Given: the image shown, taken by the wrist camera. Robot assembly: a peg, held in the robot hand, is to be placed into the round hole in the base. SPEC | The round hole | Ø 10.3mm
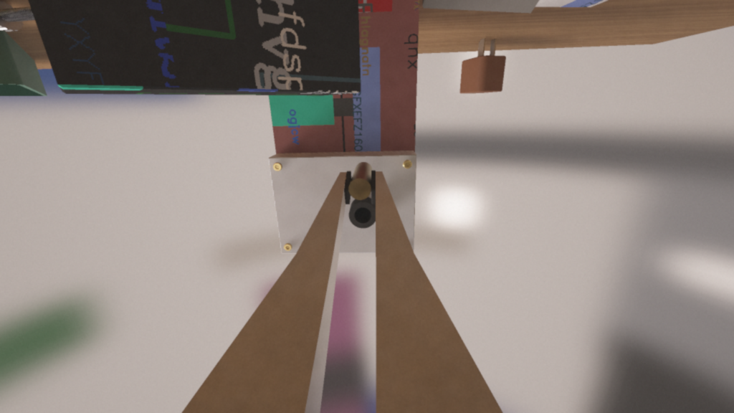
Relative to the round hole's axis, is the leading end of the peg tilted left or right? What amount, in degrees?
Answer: 0.0 deg

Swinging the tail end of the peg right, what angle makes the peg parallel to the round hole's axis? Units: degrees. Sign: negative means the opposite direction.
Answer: 0.0

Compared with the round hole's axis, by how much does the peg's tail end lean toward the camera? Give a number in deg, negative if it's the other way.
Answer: 0.0

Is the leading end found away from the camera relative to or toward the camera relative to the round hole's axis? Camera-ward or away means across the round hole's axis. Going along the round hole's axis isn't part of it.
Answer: toward

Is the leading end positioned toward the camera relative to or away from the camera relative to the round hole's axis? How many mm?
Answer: 27.4 mm toward
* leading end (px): (363, 170)
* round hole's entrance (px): (362, 215)
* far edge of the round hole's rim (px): (361, 223)
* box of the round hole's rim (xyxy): [354, 207, 371, 223]
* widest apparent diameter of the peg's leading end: 17 px
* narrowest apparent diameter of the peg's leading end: 17 px
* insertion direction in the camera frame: [0.04, -0.32, 0.95]
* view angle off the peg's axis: 12.6 deg
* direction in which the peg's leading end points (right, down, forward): [0.04, -0.32, 0.95]
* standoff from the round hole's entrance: 0.1 mm
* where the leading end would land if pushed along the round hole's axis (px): (363, 170)
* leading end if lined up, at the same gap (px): (362, 215)
